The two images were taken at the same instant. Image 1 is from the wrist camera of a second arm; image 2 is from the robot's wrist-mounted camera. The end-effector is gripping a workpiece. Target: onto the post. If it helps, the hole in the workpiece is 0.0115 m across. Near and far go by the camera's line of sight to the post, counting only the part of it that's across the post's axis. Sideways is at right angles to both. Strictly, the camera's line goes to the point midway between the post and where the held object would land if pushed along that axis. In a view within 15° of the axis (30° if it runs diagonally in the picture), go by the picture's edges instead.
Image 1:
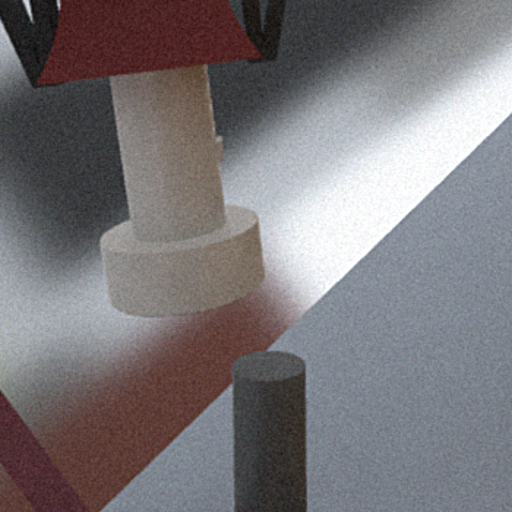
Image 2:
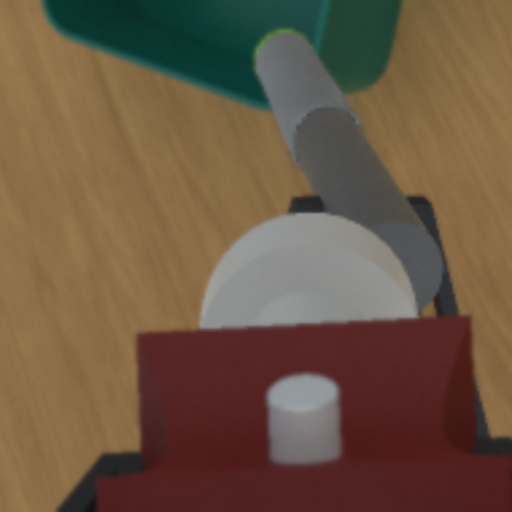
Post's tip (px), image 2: (396, 270)
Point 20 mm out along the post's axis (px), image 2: (432, 337)
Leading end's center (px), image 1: (188, 285)
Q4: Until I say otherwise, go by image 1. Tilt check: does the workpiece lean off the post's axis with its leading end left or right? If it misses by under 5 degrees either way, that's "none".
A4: Right
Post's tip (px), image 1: (268, 365)
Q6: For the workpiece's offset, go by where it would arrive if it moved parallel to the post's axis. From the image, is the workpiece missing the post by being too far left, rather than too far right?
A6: Yes
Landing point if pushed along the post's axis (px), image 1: (189, 368)
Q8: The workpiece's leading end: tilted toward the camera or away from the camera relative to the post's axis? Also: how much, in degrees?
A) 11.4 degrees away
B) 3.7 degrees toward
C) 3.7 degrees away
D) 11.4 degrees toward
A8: C
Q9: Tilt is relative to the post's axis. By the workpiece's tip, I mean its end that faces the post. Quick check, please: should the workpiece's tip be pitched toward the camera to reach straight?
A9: Yes
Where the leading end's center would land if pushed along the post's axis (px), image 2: (296, 279)
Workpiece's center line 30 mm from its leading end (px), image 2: (311, 480)
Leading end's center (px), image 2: (309, 319)
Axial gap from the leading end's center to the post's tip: 12.3 mm
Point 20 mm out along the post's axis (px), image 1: (267, 230)
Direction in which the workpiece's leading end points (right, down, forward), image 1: [0.12, 0.99, 0.12]
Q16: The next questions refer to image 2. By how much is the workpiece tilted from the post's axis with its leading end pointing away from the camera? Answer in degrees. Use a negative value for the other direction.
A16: -1.0
